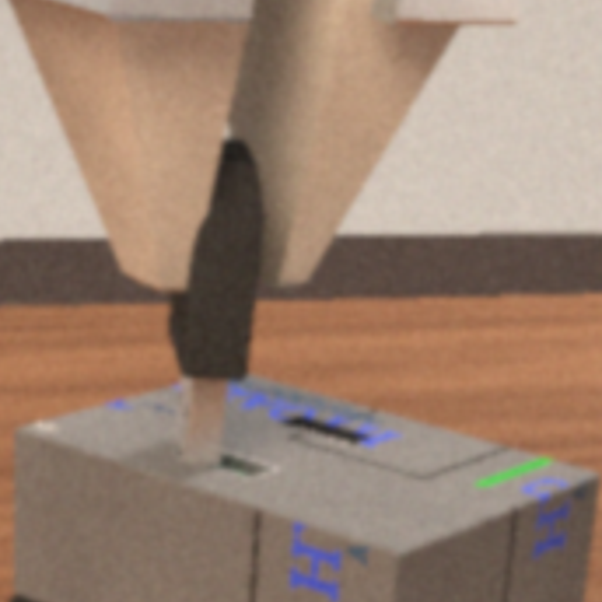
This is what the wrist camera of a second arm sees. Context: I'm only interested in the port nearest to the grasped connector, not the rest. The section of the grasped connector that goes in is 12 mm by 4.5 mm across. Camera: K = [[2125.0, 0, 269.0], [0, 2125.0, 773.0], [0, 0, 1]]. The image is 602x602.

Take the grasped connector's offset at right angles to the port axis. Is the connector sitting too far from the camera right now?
Yes
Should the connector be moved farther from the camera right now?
No
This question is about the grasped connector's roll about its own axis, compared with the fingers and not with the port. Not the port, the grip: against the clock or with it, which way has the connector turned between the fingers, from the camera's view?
with
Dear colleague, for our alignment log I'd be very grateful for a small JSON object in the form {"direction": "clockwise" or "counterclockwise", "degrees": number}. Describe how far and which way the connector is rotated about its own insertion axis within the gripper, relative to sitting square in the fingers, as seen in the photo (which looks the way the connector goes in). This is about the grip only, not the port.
{"direction": "clockwise", "degrees": 23}
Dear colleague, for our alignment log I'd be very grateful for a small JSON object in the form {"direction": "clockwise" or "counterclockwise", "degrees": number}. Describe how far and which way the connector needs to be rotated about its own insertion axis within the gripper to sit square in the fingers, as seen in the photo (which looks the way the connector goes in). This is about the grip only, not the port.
{"direction": "counterclockwise", "degrees": 23}
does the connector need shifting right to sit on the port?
yes
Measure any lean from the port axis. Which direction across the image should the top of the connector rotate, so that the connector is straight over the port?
Left
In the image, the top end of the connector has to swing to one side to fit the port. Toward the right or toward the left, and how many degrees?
Toward the left, 3°
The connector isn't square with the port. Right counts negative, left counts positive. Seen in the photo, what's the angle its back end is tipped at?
-3°
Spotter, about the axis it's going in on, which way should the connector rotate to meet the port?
Counterclockwise
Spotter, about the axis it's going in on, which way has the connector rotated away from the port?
Clockwise
